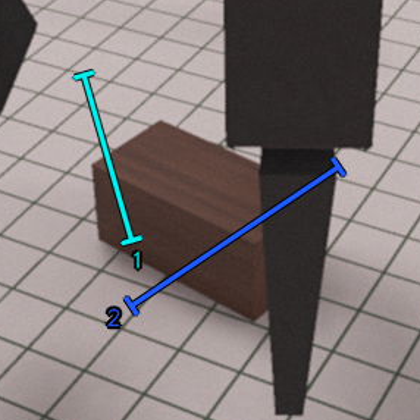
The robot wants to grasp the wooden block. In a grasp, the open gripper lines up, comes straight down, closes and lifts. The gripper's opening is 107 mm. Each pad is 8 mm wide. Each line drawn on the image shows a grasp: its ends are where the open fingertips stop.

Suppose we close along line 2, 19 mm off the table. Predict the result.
It's held firmly, and lifts cleanly.
